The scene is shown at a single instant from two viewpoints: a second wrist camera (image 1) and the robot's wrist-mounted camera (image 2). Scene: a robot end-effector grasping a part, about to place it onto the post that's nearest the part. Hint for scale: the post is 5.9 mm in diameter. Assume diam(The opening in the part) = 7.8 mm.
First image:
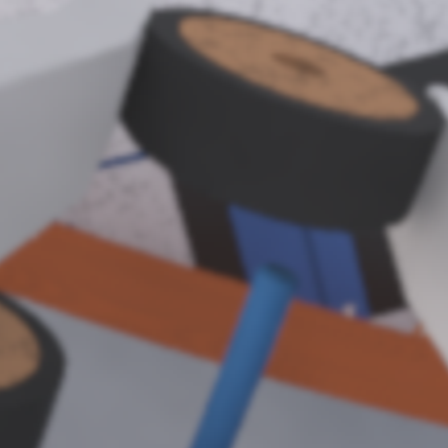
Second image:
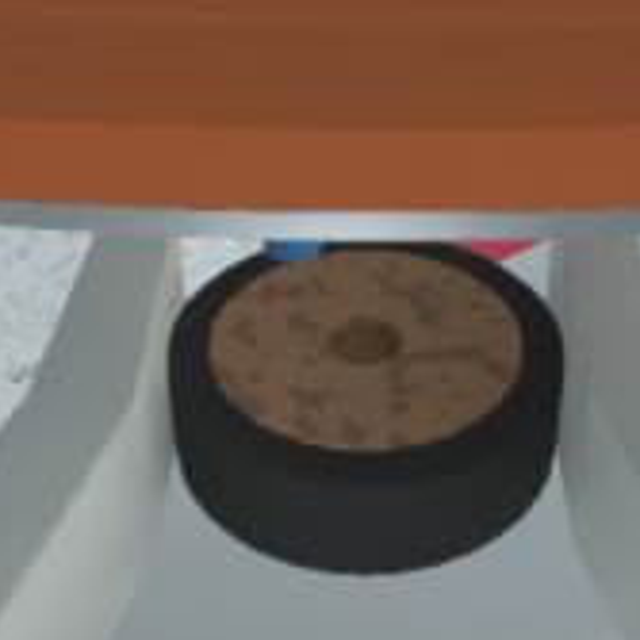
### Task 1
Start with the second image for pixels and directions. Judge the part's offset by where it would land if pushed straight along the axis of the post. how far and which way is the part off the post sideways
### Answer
7.2 mm right
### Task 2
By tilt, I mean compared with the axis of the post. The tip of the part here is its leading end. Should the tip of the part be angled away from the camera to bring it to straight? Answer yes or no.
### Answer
no
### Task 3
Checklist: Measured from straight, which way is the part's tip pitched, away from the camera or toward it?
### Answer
The tip is pitched 5° away from the camera.
